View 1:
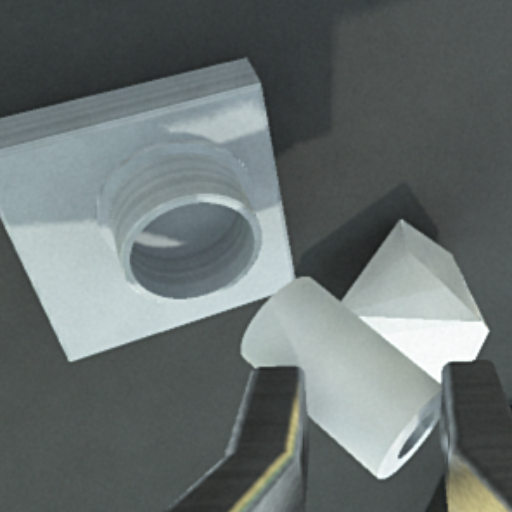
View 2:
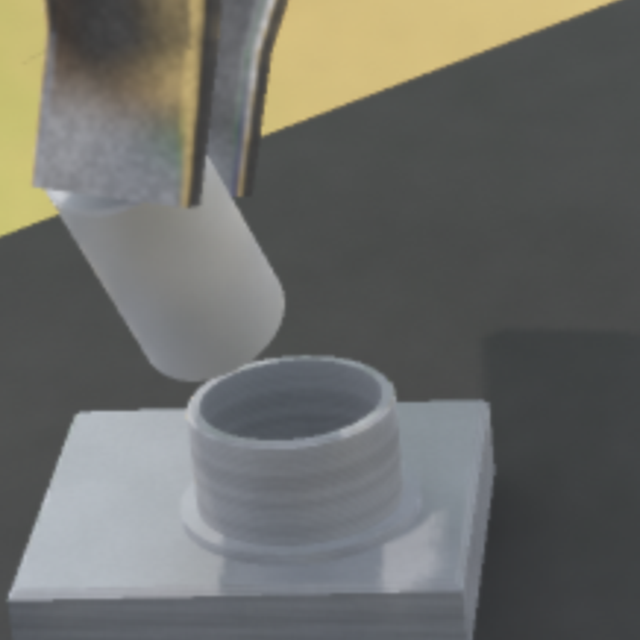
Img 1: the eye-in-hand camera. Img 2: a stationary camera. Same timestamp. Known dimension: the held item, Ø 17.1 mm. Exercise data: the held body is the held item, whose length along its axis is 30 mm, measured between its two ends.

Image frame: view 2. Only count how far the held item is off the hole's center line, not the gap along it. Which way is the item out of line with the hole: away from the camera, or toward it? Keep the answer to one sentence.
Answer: It is out of line toward the camera.
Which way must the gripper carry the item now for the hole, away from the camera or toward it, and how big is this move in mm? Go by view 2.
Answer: Away from the camera, 8.6 mm.
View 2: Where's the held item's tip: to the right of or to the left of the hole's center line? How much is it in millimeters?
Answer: left, 7.8 mm
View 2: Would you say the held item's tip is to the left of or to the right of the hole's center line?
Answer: left
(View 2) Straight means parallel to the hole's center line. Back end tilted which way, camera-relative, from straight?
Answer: Toward the camera.
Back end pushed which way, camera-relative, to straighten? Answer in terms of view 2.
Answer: Away from the camera.
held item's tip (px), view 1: (279, 318)
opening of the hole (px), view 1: (194, 252)
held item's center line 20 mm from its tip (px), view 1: (368, 394)
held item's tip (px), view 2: (213, 319)
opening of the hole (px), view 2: (290, 399)
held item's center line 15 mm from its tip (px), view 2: (164, 237)
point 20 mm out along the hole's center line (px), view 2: (274, 241)
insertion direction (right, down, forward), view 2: [0.11, 0.93, 0.35]
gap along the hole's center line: 14.9 mm
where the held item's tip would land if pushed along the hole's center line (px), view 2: (226, 438)
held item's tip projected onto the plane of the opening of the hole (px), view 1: (254, 261)
